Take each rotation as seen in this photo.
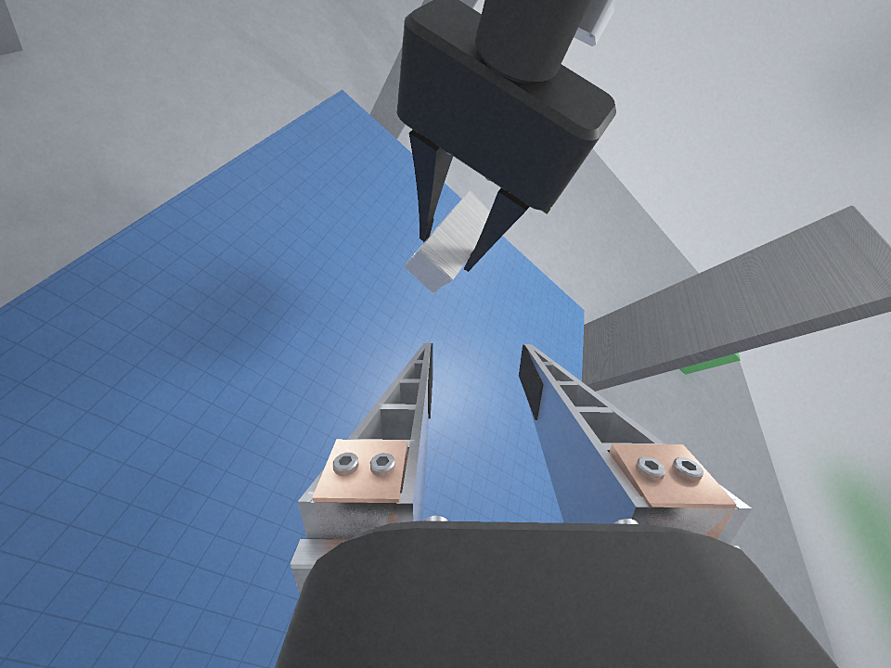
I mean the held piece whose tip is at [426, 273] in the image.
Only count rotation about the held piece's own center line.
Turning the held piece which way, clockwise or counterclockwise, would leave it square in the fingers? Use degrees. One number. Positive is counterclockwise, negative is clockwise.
18
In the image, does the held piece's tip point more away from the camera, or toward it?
toward
